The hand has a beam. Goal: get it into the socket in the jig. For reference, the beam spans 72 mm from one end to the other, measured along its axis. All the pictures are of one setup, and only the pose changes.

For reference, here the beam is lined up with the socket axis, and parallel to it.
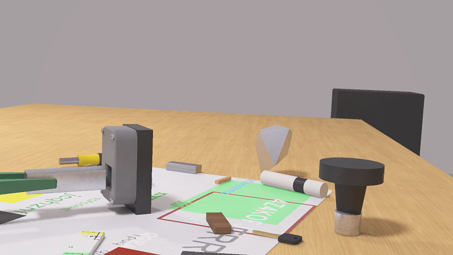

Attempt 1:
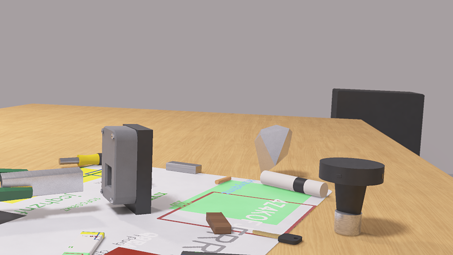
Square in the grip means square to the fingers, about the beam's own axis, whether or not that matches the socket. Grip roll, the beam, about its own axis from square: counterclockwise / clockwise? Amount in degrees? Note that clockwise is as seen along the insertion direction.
counterclockwise, 16°

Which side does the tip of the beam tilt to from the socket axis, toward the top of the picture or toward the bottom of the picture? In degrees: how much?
up, 2°

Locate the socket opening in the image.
[108, 177]

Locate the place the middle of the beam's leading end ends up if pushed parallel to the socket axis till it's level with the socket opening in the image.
[106, 177]

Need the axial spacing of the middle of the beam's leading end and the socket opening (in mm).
25.3 mm

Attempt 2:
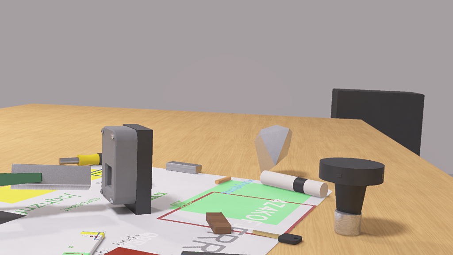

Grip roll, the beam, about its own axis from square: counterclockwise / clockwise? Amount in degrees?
counterclockwise, 16°

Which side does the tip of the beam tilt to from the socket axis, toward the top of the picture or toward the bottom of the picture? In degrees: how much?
down, 5°

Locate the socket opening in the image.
[108, 177]

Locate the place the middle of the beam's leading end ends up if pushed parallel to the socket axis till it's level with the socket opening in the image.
[106, 177]

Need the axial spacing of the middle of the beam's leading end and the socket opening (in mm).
16.6 mm

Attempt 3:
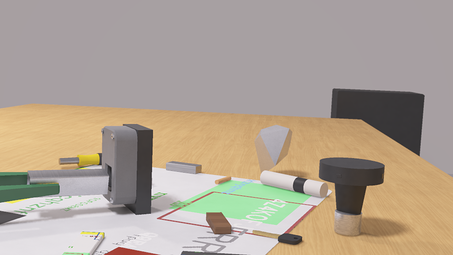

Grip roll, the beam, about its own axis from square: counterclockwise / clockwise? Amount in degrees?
0°

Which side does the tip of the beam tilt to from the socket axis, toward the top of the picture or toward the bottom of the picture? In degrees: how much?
down, 1°

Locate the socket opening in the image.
[108, 177]

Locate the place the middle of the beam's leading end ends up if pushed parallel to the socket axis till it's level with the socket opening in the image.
[108, 181]

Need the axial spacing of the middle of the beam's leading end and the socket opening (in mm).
2.9 mm

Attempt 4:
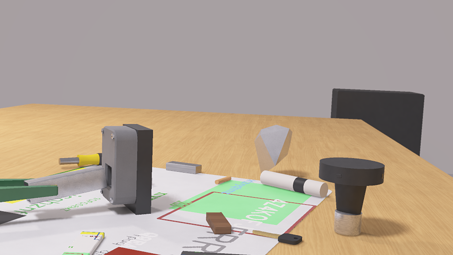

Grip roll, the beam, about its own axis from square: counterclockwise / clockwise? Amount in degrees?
counterclockwise, 4°

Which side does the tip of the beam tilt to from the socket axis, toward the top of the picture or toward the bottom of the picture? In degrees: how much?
up, 8°

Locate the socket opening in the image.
[108, 177]

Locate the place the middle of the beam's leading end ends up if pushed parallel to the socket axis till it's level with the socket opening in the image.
[107, 176]

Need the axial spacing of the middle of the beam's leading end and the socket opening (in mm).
5.0 mm

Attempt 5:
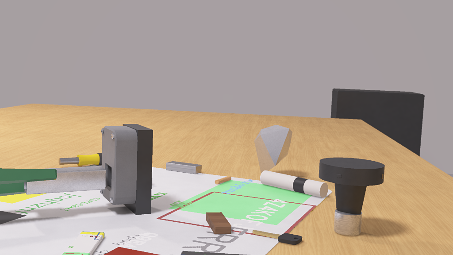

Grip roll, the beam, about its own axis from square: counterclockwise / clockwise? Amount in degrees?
clockwise, 29°

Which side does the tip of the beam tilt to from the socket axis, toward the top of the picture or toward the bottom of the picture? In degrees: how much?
0°

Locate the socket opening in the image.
[108, 177]

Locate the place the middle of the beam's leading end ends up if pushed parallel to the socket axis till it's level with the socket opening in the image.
[108, 177]

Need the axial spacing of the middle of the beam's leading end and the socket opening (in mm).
5.2 mm

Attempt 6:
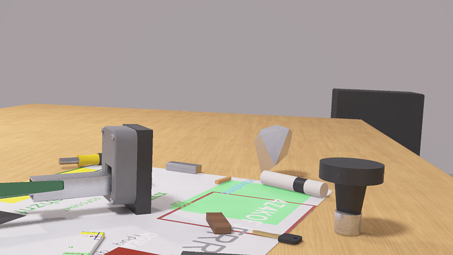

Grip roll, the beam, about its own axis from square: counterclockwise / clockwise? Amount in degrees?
clockwise, 19°

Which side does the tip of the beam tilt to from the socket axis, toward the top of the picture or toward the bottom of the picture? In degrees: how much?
up, 1°

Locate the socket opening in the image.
[108, 177]

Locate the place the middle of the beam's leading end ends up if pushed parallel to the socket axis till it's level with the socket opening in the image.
[108, 182]

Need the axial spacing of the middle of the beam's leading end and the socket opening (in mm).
0.9 mm

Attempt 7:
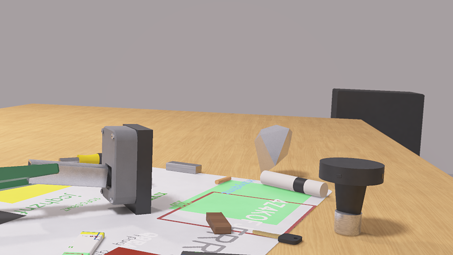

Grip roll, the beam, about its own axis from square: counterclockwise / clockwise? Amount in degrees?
clockwise, 24°

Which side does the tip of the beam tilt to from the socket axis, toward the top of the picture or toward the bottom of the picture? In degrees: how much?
down, 7°

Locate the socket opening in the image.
[108, 177]

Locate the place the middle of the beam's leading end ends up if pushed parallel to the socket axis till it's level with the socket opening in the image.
[106, 175]

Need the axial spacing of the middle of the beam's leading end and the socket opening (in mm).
2.2 mm
